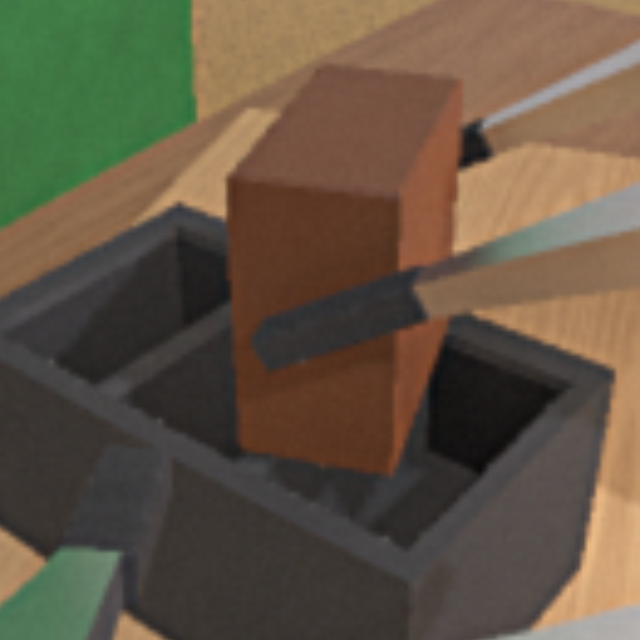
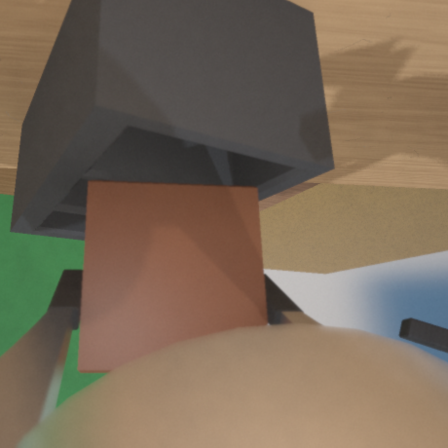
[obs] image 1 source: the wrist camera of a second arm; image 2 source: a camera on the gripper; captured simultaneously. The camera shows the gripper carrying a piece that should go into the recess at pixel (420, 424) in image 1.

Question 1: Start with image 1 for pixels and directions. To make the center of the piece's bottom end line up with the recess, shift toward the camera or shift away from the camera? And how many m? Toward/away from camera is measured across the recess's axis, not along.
toward, 0.0100 m

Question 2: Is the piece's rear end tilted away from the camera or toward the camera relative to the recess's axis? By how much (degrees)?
0.0 degrees

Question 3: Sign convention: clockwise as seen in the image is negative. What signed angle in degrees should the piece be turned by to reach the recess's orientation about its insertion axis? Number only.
-21.7

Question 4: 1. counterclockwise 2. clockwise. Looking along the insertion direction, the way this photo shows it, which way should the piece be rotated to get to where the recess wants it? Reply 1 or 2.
2
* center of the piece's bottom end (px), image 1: [353, 382]
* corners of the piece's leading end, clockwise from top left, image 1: [324, 306], [444, 324], [388, 475], [246, 450]
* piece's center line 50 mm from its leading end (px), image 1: [355, 173]
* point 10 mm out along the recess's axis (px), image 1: [421, 386]
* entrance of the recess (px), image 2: [193, 173]
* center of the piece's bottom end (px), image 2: [168, 197]
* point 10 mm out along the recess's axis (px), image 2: [194, 200]
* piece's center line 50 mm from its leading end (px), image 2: [169, 334]
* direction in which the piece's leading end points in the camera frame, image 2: [0.01, -0.95, 0.30]
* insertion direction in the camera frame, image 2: [0.01, -0.95, 0.30]
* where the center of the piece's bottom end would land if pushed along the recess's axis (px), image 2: [168, 189]
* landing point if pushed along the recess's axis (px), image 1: [353, 394]

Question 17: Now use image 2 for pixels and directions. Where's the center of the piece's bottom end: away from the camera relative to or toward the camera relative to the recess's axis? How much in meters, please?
away, 0.0152 m
